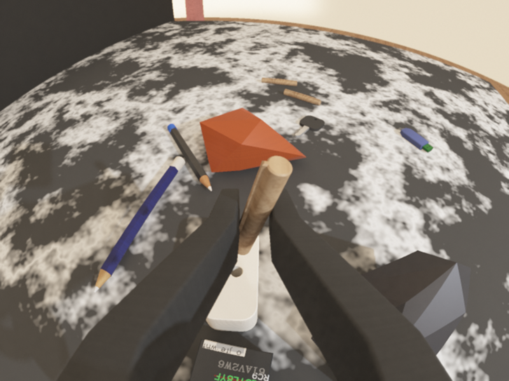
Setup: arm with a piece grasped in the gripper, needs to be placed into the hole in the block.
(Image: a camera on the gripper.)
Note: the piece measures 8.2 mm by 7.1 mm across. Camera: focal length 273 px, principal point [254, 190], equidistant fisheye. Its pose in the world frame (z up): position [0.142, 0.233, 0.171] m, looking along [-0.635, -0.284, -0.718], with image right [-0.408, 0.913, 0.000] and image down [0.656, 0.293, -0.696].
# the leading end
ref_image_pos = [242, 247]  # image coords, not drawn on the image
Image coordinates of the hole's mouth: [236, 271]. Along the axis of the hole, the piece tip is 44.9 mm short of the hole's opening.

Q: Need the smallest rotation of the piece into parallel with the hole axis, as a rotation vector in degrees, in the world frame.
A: [15, -2, 0]
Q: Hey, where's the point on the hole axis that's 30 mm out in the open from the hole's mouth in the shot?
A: [233, 243]
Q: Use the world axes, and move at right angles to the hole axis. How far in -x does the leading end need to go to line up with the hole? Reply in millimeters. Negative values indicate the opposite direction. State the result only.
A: 9
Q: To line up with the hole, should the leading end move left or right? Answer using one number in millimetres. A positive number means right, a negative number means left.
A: -4
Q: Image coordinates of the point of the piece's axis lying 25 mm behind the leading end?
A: [255, 218]
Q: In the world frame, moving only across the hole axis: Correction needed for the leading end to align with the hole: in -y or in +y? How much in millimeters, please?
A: 10 mm -y
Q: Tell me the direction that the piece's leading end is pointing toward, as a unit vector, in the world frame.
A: [-0.03, -0.26, -0.97]
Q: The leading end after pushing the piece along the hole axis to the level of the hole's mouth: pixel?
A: [245, 290]
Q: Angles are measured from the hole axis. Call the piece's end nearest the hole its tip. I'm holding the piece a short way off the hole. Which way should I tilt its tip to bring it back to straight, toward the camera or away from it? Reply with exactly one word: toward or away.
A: toward
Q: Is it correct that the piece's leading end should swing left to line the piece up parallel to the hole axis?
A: No
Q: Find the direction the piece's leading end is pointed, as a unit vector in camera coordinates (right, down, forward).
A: [-0.22, 0.58, 0.78]
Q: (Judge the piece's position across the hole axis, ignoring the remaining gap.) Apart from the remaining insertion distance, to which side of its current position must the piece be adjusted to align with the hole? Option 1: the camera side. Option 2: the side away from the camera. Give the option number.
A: 2
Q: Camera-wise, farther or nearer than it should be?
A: Nearer
